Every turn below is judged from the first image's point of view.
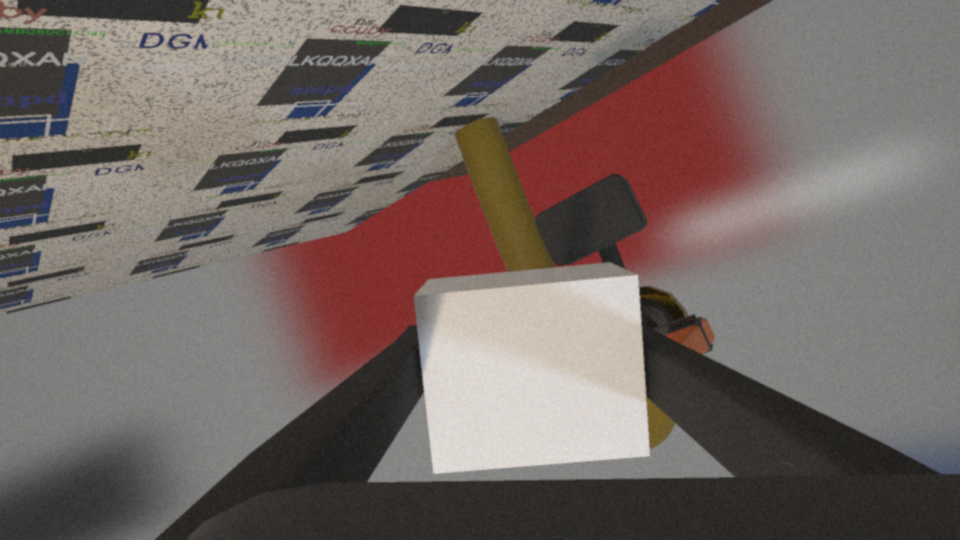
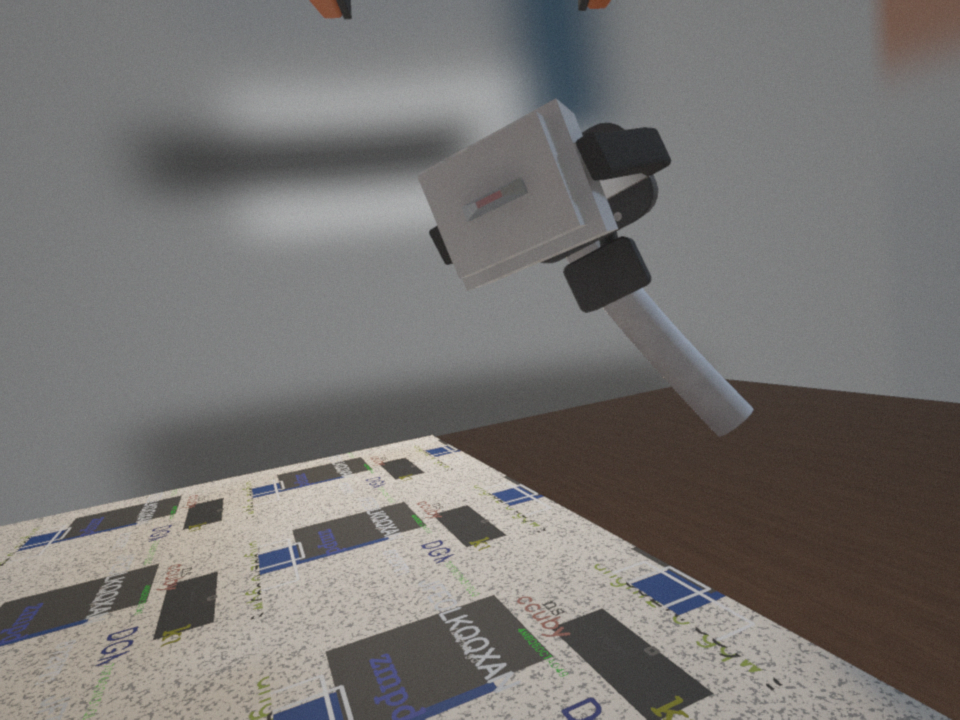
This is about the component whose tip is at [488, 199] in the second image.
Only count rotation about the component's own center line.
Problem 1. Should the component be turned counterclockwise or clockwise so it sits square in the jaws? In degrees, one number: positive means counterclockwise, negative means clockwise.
-5

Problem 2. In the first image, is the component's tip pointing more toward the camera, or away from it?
Away

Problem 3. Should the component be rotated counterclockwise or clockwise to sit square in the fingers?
Clockwise
